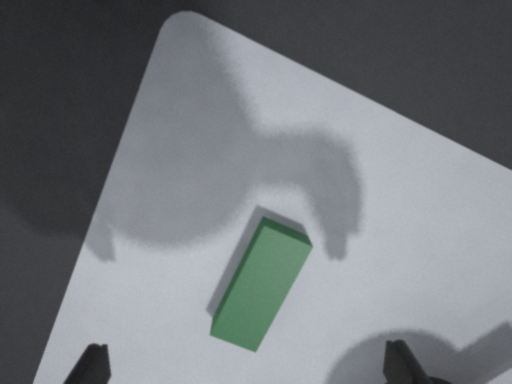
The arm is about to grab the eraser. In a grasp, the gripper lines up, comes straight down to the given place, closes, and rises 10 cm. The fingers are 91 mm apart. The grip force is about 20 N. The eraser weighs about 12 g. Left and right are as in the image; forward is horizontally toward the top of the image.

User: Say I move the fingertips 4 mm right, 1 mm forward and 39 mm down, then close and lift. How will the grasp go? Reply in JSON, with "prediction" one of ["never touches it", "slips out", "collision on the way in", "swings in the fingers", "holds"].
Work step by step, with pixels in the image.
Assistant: Open fingertips: [153, 291] and [358, 290]
Their height above the table: 7 mm
Way in: clear.
The fingers overlap it by 6 mm from their tips.
Width at the pads: 29 mm
Once gripped, the pads press on it head-on.
Weight: about 12 g
Center of mass: [259, 285], 3 mm horizontally from the middle of where it's gripped
The pads can hold that.
Answer: {"prediction": "holds"}
